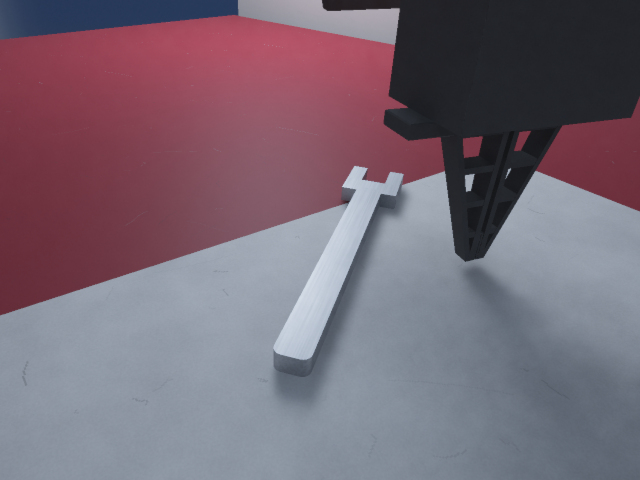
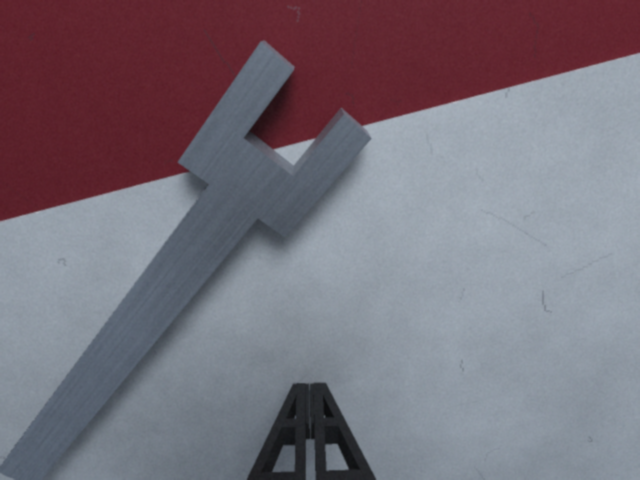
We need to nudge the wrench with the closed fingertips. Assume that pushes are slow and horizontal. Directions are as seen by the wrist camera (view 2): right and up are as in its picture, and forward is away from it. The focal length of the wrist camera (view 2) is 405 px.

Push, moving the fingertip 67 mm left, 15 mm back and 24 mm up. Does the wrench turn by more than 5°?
Yes
